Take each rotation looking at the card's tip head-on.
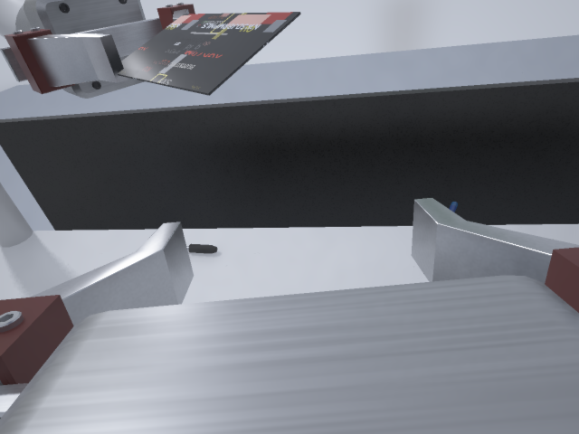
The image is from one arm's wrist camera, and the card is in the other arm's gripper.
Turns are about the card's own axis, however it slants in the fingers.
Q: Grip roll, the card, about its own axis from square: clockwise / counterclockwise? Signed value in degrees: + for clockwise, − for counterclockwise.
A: -19
